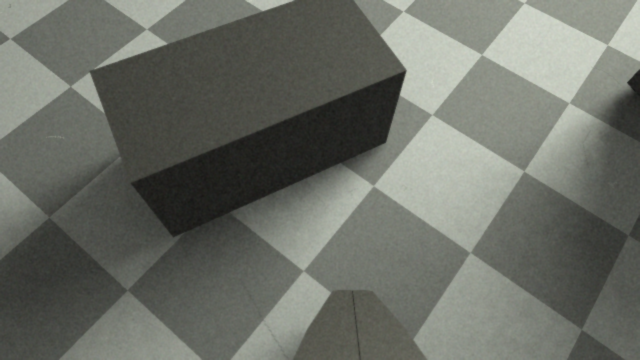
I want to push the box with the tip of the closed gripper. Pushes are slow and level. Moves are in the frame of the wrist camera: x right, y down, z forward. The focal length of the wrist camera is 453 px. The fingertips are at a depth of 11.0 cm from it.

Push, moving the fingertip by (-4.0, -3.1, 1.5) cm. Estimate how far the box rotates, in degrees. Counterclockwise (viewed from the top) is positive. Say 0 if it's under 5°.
-20

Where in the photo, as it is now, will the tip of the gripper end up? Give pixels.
(204, 172)

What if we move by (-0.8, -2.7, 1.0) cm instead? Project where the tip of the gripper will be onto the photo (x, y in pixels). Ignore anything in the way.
(319, 190)
